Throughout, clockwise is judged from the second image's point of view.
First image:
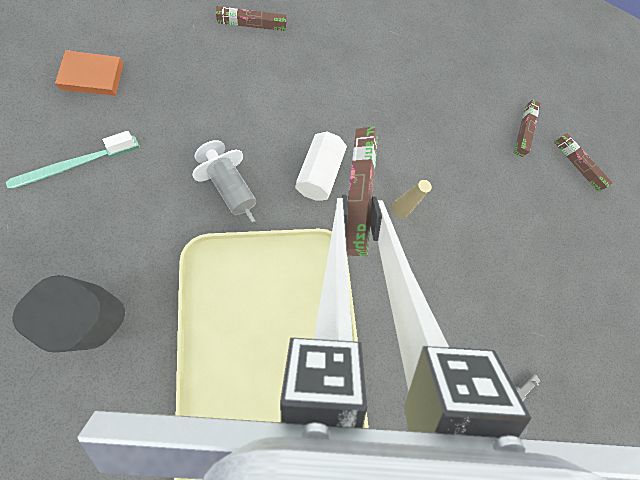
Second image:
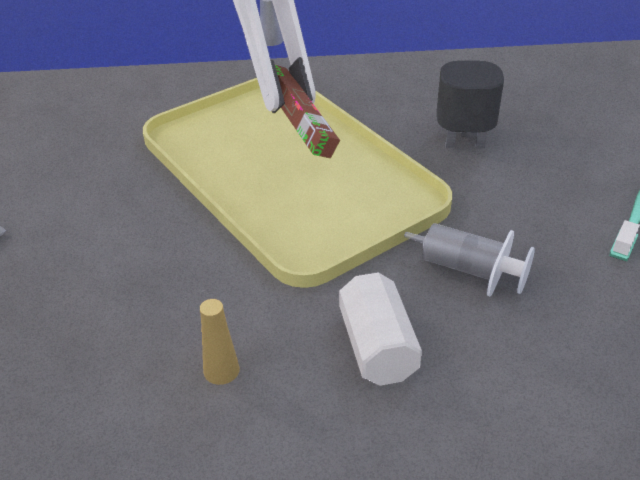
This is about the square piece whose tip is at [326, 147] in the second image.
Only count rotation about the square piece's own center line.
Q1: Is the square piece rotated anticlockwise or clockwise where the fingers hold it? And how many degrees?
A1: Clockwise, 19.4°
